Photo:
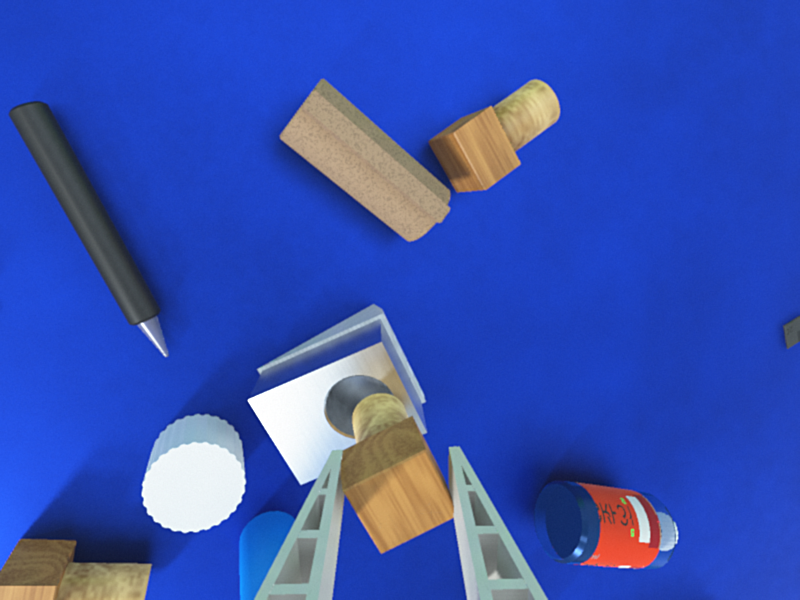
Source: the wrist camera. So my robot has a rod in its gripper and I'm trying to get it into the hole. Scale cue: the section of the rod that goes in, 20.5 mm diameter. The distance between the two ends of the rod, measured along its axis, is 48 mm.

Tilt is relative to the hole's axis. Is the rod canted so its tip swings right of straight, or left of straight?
Left
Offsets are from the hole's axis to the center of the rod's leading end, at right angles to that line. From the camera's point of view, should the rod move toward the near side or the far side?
Toward the near side.
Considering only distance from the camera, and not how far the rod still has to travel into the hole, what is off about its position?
It is too far from the camera
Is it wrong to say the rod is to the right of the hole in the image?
No
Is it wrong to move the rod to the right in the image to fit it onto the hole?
Yes
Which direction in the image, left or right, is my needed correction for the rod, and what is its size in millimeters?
Left, 7.4 mm
